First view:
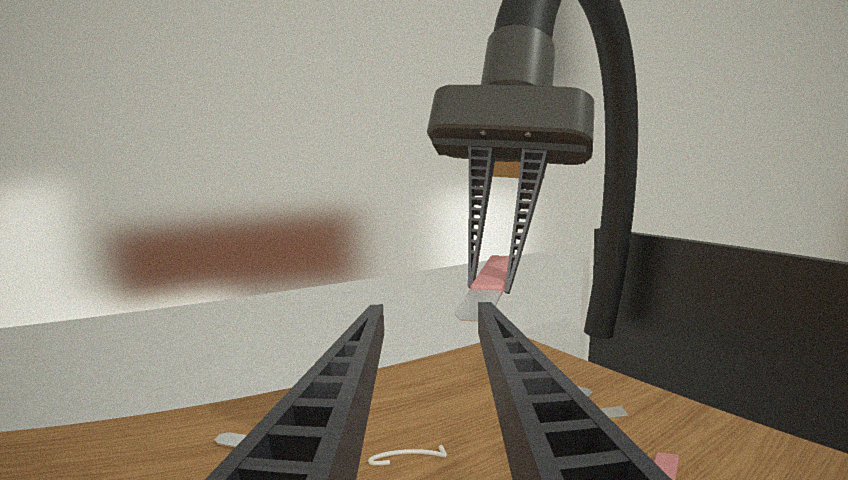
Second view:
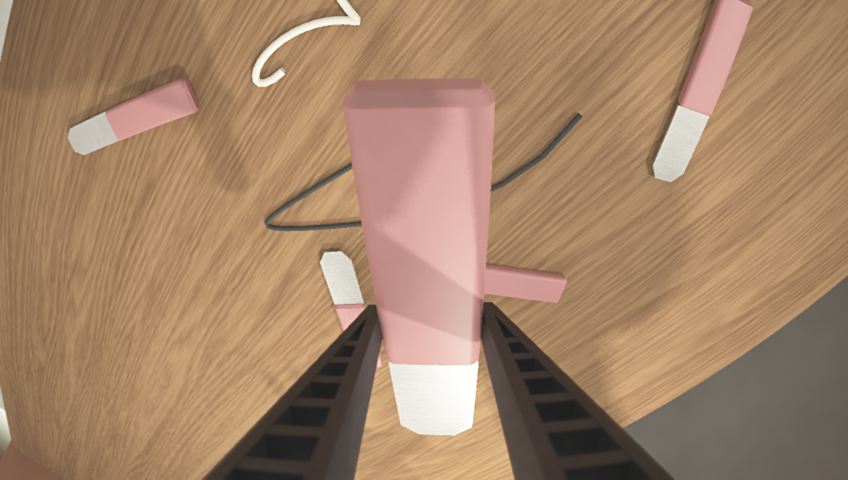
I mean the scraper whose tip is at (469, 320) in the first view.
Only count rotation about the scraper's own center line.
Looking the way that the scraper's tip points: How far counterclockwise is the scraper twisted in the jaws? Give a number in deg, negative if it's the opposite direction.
-4
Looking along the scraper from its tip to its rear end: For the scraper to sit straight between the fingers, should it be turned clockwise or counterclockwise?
Clockwise
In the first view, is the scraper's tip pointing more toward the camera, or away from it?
Toward
